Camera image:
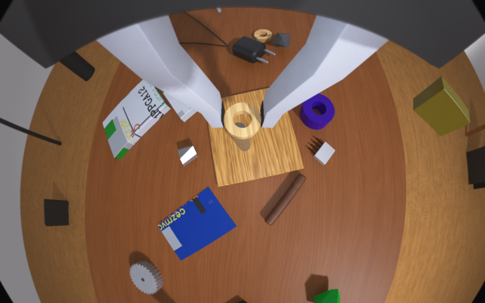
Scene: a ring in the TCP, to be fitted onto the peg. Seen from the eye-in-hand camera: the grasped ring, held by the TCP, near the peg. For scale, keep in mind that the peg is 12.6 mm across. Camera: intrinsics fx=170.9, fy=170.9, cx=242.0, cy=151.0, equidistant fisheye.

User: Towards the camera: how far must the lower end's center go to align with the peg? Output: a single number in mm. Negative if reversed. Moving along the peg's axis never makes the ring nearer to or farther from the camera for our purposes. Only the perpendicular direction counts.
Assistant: +3.1
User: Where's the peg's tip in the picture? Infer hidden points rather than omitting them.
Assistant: x=238, y=129
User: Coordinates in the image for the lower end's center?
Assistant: x=242, y=122
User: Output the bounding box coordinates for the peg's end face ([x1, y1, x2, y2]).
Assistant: [230, 122, 246, 136]
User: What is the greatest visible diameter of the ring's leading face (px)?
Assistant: 36
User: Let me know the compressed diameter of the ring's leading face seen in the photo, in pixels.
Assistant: 33
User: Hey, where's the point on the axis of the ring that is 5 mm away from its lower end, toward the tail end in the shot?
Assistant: x=242, y=119
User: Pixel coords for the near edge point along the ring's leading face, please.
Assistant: x=248, y=138
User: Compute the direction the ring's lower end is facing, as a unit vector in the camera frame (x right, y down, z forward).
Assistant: [0.00, 0.18, 0.98]
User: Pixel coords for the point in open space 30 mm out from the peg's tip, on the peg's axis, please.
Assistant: x=232, y=113
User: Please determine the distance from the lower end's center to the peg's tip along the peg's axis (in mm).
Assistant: 4.3
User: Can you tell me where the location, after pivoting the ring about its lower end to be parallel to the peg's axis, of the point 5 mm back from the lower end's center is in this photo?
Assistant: x=241, y=119
